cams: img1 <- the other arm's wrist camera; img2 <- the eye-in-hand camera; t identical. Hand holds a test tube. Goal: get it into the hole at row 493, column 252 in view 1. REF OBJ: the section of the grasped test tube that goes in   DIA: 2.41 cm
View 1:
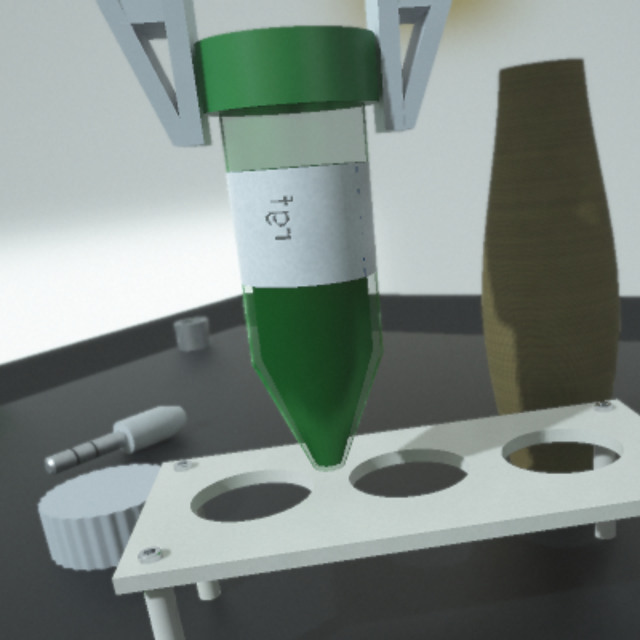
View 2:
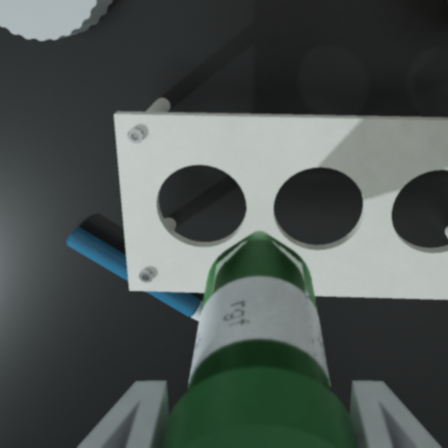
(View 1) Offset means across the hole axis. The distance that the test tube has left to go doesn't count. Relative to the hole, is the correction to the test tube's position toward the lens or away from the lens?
Away from the lens
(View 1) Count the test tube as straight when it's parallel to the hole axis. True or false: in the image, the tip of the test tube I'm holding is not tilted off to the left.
False
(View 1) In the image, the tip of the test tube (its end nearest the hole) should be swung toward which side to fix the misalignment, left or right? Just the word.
right
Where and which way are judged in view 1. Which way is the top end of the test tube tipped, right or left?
It's tipped right.
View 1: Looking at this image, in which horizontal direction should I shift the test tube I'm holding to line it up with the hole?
To the left.
